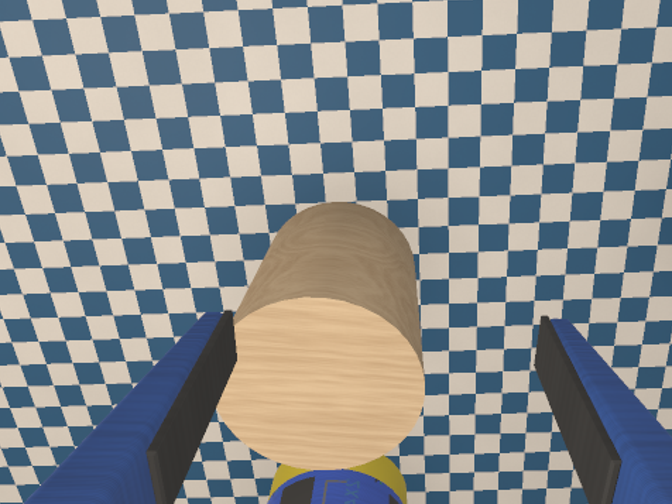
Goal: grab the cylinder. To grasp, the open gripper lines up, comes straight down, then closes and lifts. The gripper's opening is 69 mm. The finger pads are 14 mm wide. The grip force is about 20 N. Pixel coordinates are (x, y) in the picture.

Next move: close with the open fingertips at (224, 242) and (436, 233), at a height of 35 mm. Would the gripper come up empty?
Yes.
